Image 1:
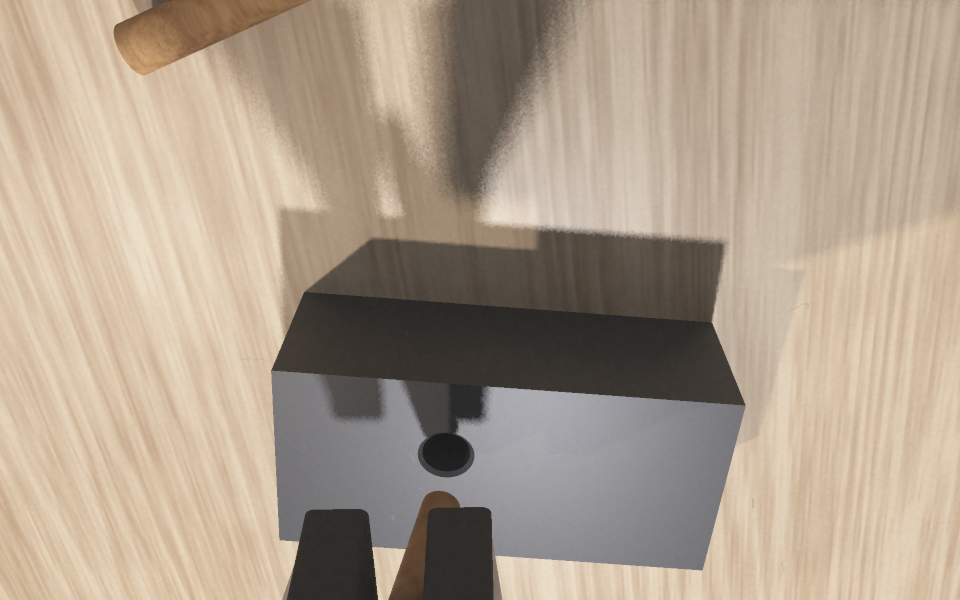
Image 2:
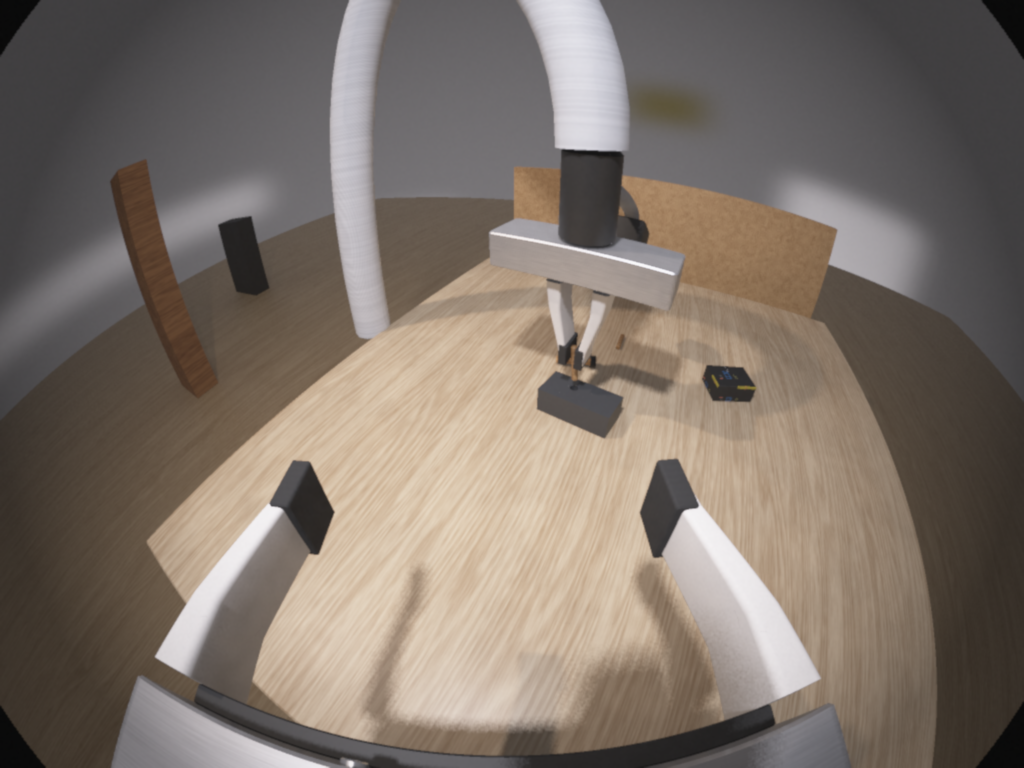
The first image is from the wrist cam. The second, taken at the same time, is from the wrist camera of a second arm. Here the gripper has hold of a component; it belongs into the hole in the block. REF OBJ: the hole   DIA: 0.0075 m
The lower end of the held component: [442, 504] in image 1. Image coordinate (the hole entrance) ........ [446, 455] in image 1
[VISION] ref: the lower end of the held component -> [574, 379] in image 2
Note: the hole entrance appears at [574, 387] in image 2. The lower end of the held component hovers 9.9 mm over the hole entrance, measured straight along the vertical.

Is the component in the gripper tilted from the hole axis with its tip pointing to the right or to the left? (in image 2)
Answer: right
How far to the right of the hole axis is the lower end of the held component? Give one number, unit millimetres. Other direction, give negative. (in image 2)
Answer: 0
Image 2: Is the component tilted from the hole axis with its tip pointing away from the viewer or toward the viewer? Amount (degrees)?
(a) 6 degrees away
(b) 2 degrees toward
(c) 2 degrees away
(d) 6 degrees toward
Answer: d
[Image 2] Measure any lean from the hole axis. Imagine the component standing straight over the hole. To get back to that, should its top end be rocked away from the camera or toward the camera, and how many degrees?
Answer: Toward the camera, 6 degrees.
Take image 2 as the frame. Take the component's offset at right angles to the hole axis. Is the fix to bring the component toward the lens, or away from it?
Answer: Away from the lens, 1 mm.
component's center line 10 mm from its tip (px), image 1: [427, 550]
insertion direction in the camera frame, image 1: [0.03, -0.48, 0.88]
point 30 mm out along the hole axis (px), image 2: [577, 360]
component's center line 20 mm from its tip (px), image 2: [574, 359]
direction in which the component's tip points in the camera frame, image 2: [0.09, 0.86, 0.50]
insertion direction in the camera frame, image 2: [0.01, 0.80, 0.60]
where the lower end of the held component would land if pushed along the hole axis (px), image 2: [573, 388]
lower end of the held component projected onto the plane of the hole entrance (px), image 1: [446, 460]
